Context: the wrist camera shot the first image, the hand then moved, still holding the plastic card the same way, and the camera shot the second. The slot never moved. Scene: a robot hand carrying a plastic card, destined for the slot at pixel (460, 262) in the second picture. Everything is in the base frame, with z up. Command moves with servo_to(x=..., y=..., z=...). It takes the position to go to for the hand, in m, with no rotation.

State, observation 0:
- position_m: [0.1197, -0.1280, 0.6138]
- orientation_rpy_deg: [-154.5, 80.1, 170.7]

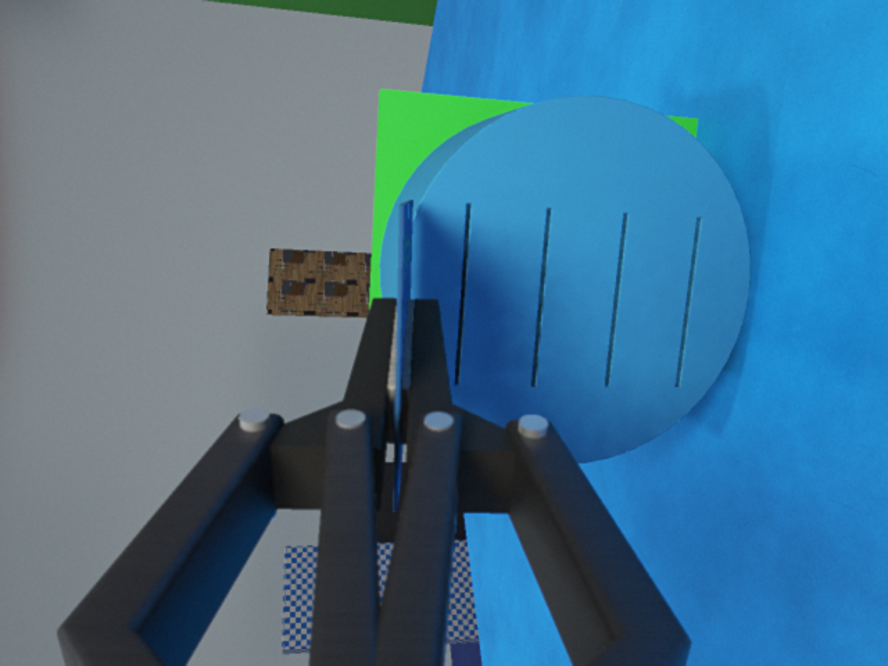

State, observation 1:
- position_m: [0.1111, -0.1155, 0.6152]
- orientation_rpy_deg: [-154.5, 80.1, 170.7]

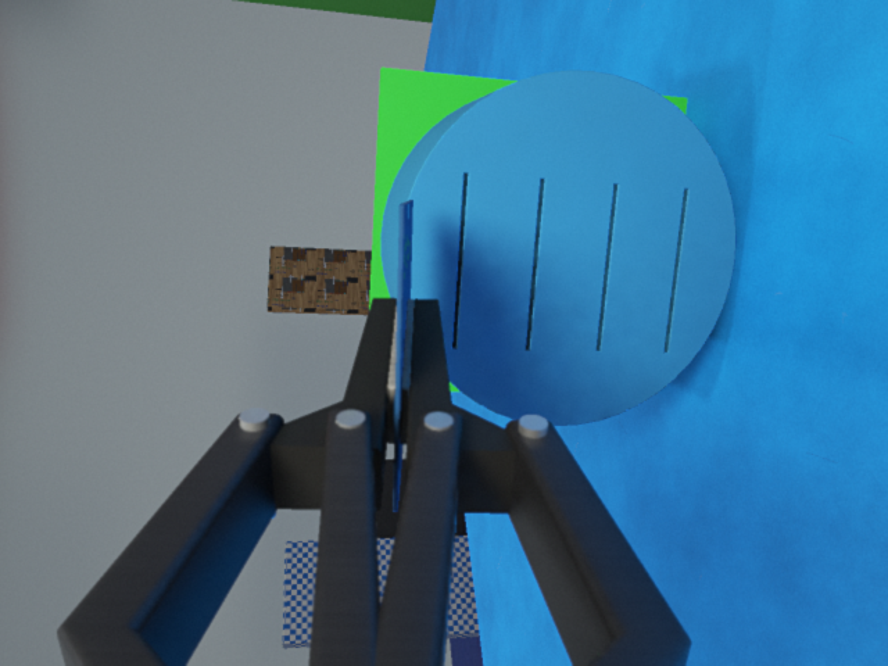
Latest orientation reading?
[-154.5, 80.1, 170.7]
